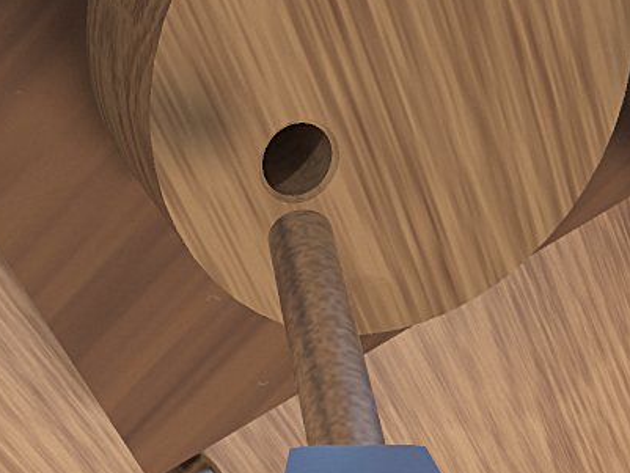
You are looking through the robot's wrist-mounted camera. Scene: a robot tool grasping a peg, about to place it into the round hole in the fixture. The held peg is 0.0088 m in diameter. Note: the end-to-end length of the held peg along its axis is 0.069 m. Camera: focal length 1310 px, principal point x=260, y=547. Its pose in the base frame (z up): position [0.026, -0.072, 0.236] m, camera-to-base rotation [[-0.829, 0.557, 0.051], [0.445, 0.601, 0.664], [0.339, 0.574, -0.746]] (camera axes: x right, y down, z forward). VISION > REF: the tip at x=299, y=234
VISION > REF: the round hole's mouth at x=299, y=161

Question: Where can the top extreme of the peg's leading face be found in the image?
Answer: x=301, y=210
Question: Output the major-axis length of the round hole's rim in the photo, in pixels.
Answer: 77 px
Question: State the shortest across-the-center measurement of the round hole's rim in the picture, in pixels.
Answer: 65 px
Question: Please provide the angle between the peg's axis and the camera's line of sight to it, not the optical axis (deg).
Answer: 38°
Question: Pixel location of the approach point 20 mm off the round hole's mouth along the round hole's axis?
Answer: x=353, y=214
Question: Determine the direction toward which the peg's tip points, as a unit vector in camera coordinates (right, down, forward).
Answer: [-0.12, -0.77, 0.63]
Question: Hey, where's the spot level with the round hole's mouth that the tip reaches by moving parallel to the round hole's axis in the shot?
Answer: x=251, y=181
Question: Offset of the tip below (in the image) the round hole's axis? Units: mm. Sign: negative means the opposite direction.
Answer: 1.9
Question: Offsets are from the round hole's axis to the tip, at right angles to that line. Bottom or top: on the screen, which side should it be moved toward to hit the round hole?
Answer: top
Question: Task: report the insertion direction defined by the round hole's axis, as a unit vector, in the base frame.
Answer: [0.00, 0.00, -1.00]
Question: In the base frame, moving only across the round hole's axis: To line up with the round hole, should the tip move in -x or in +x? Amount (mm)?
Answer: -x, 7.4 mm
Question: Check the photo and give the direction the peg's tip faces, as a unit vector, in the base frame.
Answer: [-0.30, -0.09, -0.95]
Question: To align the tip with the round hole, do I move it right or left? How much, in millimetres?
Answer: Right, 7.3 mm
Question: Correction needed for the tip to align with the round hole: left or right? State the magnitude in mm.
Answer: Right, 7.3 mm
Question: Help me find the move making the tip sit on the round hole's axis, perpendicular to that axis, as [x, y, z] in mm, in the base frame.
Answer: [-7.4, 1.8, 0.0]
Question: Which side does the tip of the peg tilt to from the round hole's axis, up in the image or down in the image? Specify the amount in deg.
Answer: Up, 13°
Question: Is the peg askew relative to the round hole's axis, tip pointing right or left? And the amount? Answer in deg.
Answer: Right, 13°
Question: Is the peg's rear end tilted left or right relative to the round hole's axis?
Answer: Left
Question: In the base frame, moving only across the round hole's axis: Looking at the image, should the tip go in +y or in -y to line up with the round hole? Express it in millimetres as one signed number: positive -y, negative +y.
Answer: -1.8
